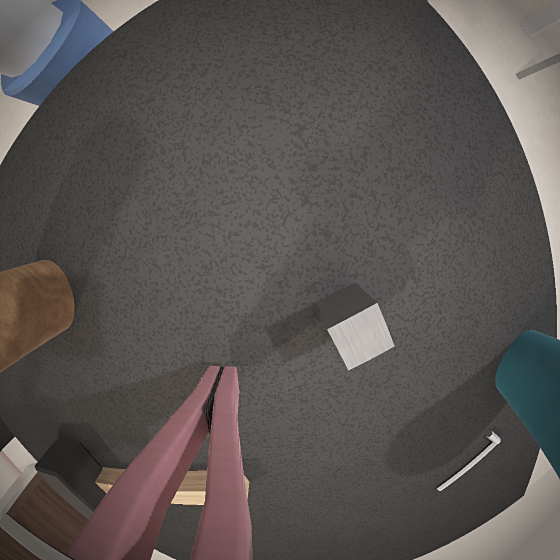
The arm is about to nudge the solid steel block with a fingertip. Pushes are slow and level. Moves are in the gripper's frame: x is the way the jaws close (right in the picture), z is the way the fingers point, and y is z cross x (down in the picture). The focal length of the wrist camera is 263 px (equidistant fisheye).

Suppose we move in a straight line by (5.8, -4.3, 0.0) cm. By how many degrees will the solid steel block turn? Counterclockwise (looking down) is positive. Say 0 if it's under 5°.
-40
